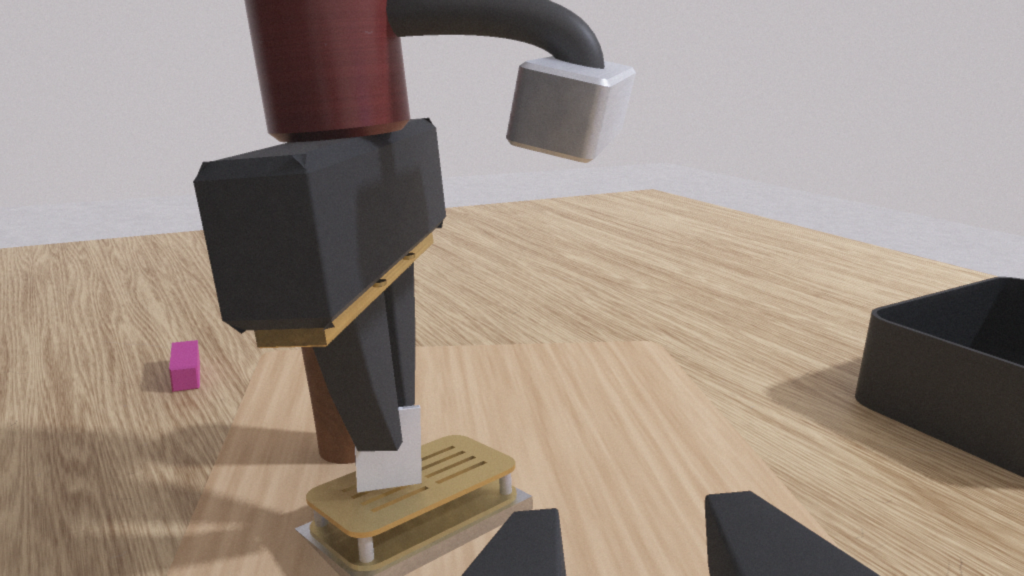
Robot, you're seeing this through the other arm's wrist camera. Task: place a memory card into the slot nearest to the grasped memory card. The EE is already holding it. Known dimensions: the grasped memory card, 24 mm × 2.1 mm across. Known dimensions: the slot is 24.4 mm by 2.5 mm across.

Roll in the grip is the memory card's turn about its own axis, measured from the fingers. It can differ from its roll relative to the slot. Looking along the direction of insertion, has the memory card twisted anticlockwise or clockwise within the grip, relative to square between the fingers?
anticlockwise

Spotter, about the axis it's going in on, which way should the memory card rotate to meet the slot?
Counterclockwise

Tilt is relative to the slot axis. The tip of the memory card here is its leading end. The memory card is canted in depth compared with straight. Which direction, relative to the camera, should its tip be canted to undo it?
Toward the camera

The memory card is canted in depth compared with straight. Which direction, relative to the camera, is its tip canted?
Away from the camera

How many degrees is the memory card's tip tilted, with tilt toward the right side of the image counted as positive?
-2.9°

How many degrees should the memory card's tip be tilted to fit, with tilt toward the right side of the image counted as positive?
2.9°

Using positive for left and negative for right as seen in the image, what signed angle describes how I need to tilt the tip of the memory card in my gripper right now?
-2.9°
